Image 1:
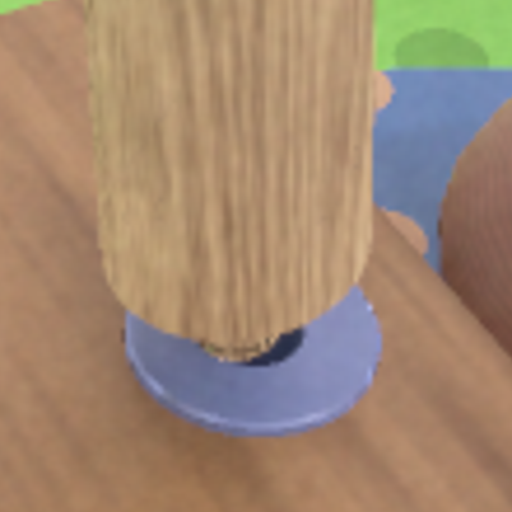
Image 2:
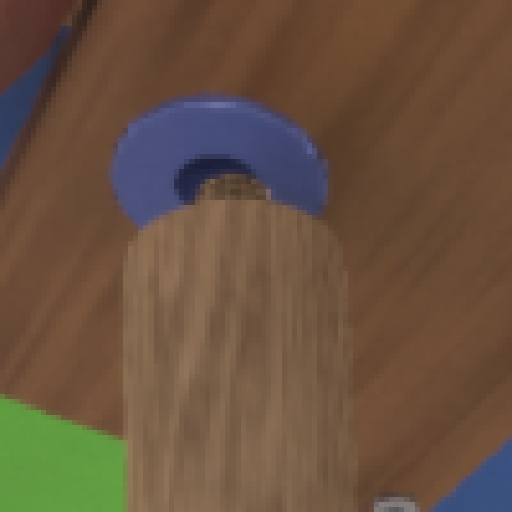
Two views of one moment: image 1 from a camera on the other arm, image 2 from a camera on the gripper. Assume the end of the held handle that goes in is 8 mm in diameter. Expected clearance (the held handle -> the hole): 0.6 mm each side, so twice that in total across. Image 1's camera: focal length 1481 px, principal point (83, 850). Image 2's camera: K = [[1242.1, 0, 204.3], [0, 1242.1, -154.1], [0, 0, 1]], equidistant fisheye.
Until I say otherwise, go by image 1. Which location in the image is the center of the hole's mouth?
(253, 328)

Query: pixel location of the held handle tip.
(237, 329)

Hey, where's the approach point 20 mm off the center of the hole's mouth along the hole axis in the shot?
(284, 128)

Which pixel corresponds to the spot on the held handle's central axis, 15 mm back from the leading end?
(233, 190)

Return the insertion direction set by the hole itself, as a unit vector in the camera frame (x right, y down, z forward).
[-0.02, 0.46, 0.89]

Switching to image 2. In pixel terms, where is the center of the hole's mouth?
(217, 187)

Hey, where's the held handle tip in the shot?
(232, 197)

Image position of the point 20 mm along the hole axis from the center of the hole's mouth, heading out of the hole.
(196, 329)

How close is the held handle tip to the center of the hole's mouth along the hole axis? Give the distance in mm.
0.7 mm

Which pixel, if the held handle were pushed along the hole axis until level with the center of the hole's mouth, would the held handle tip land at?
(233, 192)

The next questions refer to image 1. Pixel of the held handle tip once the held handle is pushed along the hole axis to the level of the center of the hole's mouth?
(236, 335)

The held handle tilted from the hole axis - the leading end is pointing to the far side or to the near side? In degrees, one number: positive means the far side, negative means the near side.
3

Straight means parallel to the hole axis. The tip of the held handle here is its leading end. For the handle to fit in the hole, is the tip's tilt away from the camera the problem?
Yes

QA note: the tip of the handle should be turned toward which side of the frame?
Left

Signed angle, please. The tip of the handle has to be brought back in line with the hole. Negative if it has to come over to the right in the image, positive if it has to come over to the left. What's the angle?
7°

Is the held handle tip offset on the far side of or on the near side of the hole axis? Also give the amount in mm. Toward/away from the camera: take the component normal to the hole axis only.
1.1 mm to the near side

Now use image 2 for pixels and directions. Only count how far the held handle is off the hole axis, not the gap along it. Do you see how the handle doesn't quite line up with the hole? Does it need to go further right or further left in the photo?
It needs to go further left.
